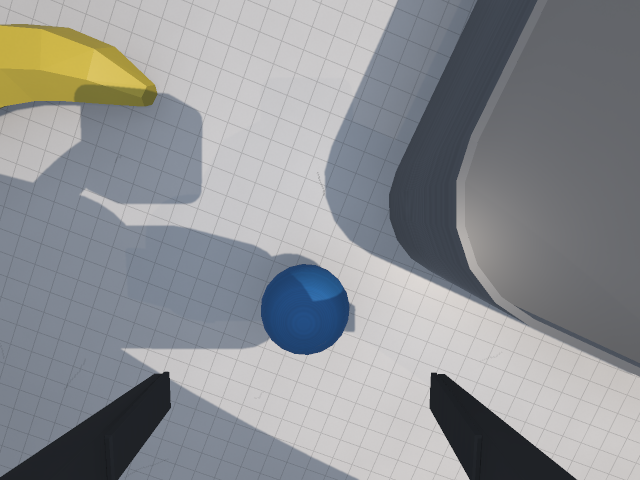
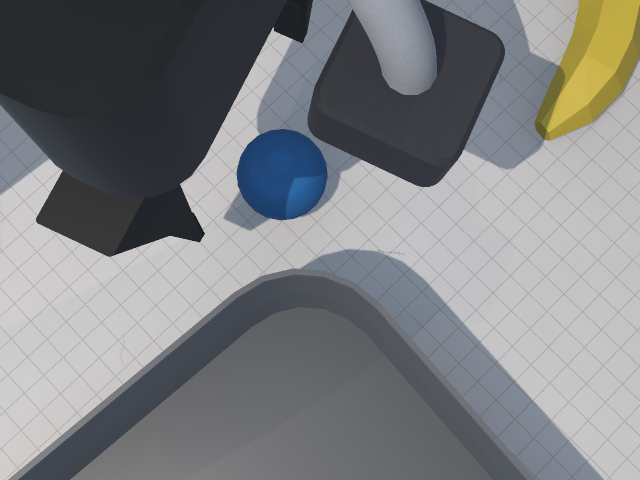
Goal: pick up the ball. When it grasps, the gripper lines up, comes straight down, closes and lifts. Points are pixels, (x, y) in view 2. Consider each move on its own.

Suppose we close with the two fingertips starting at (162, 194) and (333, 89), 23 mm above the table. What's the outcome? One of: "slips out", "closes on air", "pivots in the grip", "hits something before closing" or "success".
slips out

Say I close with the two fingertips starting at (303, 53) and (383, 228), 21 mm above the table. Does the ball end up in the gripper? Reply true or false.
false
